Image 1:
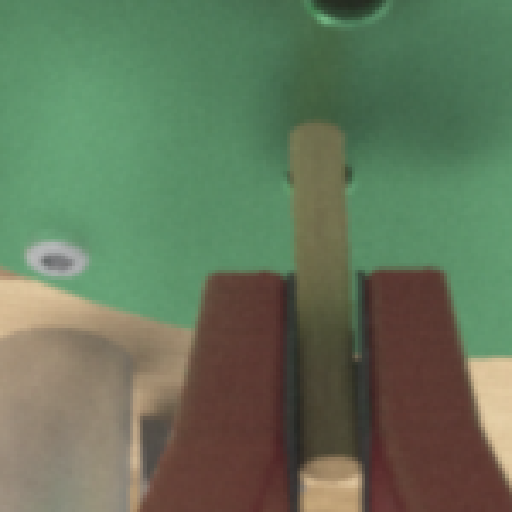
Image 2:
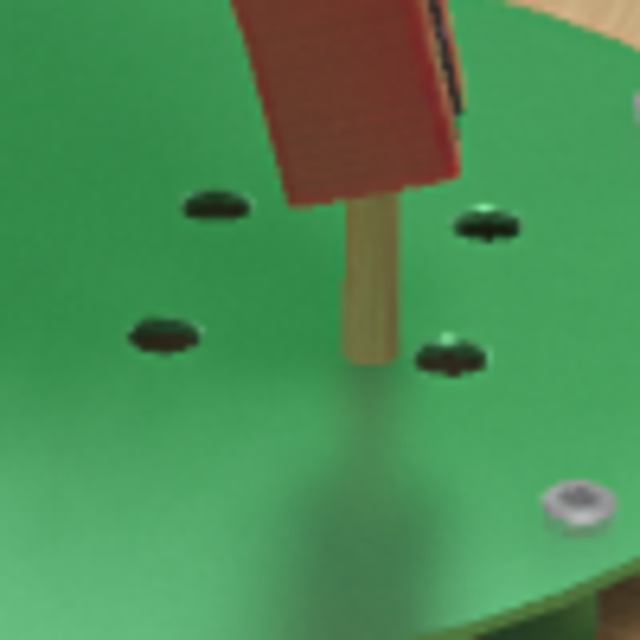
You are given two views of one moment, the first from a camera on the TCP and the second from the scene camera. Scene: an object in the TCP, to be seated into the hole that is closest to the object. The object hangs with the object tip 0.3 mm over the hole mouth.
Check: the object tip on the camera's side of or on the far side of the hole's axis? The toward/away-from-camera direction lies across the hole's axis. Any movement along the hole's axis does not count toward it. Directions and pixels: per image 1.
Camera's side
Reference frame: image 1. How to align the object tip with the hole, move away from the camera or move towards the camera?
Away
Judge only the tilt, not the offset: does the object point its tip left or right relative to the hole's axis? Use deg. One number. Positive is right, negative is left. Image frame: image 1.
-2
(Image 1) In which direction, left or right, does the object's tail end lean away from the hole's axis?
Right
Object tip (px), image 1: (316, 138)
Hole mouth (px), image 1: (319, 180)
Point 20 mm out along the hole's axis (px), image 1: (319, 359)
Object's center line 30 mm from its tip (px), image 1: (330, 424)
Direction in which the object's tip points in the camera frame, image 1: [-0.05, -0.89, 0.46]
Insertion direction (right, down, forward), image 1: [-0.01, -0.89, 0.46]
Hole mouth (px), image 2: (450, 356)
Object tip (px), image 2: (371, 353)
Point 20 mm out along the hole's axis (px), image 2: (453, 157)
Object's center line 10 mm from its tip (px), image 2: (372, 253)
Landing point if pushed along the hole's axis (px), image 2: (371, 355)
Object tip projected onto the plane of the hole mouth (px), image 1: (316, 136)
